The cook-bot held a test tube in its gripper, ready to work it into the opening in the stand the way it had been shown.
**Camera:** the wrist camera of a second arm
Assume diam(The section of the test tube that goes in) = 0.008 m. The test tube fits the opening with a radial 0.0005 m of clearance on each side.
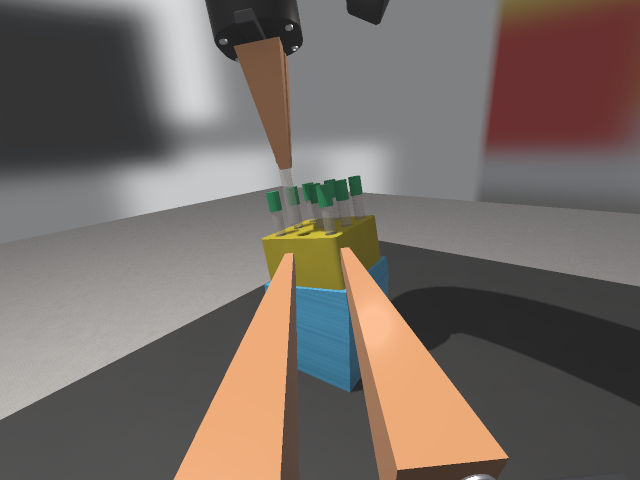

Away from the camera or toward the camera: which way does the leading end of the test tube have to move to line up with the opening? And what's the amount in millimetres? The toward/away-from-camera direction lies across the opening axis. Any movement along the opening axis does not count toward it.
Unclear from this view: probably between 7.0 mm toward and 9.0 mm away. A closer look or another angle would help.
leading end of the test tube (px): x=295, y=226
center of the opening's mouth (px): x=304, y=234
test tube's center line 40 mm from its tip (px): x=285, y=173
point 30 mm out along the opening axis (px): x=297, y=195
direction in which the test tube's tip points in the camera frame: [0.17, 0.96, 0.23]
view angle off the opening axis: 78 deg
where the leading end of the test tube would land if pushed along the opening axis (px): x=297, y=235
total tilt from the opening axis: 0 deg
